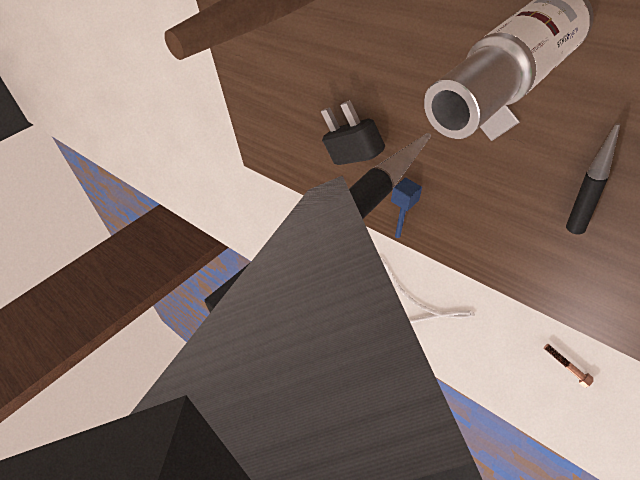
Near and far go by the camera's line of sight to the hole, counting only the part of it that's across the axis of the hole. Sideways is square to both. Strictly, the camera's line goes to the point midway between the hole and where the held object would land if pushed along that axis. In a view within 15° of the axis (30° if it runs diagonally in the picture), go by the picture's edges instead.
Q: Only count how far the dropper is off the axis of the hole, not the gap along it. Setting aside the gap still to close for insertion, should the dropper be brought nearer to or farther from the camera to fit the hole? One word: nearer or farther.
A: nearer

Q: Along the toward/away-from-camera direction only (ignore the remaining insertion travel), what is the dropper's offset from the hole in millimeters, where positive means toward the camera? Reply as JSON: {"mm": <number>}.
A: {"mm": -5.0}

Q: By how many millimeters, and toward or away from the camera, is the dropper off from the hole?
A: 5.0 mm away from the camera.

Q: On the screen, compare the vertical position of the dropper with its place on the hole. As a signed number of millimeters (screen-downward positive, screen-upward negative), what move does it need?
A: -1.7 mm

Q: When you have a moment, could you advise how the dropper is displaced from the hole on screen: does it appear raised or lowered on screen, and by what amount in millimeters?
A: Lowered, 1.7 mm

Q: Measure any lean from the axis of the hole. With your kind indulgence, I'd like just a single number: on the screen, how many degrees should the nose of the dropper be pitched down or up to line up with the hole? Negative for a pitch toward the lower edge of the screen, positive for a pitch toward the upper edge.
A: -3°

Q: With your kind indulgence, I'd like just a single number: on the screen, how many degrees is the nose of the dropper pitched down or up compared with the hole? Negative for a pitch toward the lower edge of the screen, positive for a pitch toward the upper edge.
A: +3°
